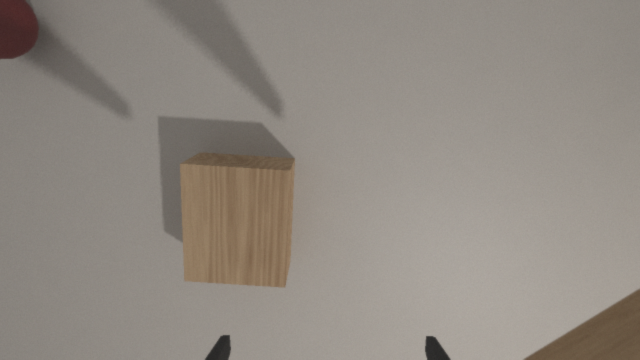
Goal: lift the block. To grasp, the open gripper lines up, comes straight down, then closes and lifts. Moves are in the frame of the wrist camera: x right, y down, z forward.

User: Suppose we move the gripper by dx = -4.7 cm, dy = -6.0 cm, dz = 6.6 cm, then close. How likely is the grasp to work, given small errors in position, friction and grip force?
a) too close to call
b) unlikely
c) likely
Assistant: a

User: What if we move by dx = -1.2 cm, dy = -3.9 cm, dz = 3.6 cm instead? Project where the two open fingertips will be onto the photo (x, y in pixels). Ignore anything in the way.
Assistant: [222, 211] and [372, 211]

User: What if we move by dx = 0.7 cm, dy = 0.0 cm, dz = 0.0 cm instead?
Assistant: [251, 342] and [446, 343]

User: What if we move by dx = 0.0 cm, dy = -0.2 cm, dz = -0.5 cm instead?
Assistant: [226, 344] and [430, 345]

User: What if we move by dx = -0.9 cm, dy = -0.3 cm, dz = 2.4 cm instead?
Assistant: [221, 307] and [384, 307]

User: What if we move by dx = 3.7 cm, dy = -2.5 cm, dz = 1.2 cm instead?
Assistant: [342, 256] and [520, 257]

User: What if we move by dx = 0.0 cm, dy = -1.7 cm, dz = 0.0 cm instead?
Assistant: [230, 289] and [425, 289]
